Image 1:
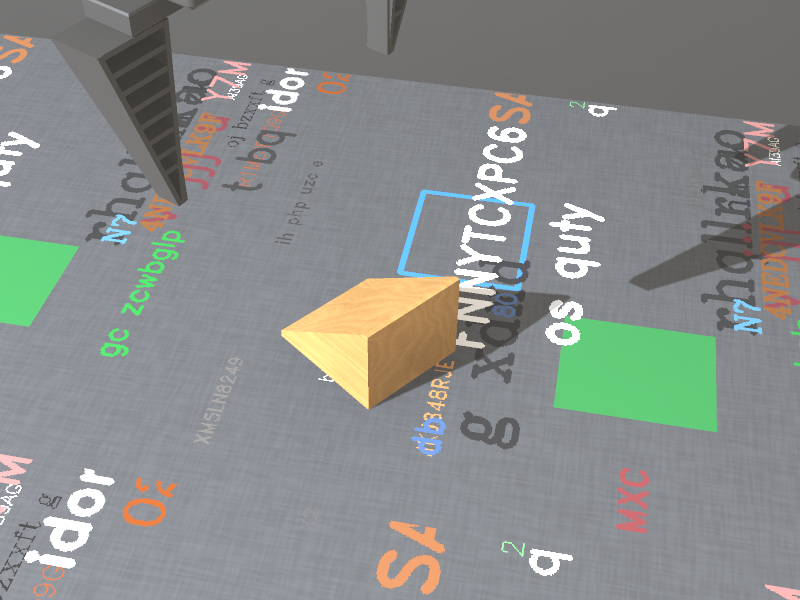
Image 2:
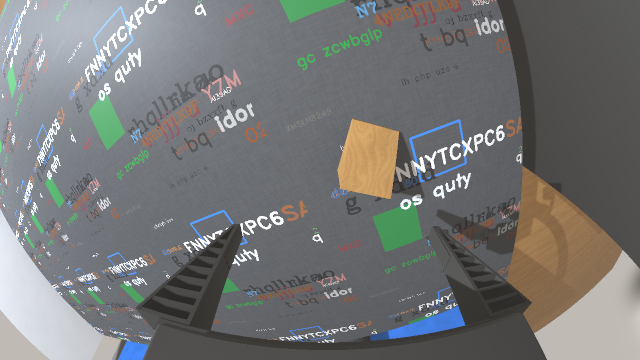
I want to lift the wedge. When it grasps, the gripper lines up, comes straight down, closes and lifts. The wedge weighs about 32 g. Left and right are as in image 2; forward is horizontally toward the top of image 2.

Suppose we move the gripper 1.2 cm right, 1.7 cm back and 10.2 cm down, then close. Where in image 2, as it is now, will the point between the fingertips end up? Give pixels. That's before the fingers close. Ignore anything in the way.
(344, 174)

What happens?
It's held firmly, and lifts cleanly.
